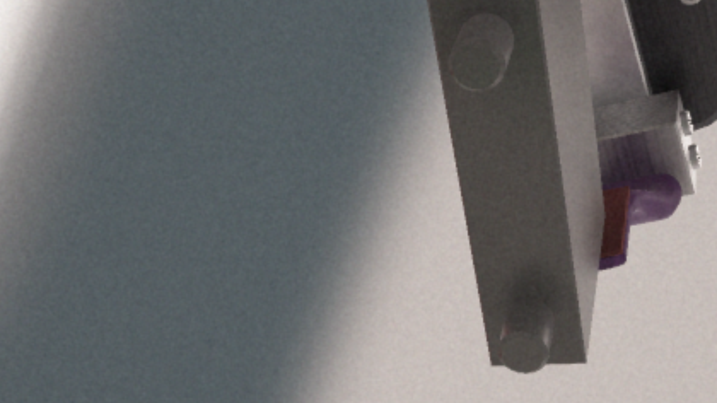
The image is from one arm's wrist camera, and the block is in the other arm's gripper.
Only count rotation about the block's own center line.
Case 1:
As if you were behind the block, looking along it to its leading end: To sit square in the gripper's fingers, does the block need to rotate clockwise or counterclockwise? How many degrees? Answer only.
clockwise, 8.7 degrees
